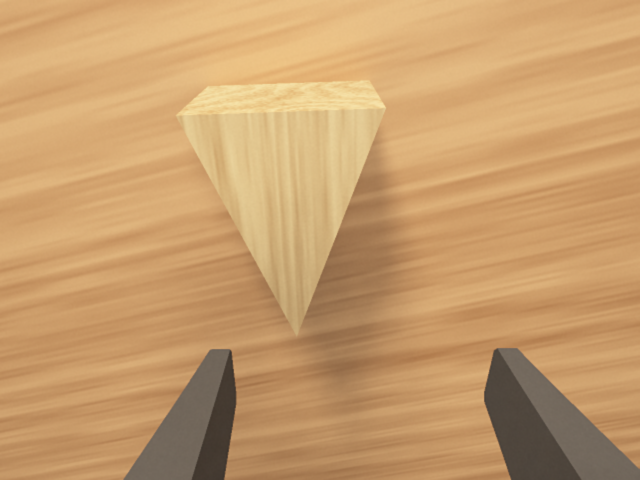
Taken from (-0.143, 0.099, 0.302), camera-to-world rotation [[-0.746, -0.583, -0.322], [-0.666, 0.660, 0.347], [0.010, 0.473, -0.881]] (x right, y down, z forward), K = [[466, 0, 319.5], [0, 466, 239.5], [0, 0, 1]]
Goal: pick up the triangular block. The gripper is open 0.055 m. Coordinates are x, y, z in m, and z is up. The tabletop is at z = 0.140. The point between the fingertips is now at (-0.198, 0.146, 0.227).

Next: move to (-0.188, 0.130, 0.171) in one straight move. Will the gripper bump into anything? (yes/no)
yes

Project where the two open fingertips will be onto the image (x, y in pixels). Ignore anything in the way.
(267, 192) and (448, 192)
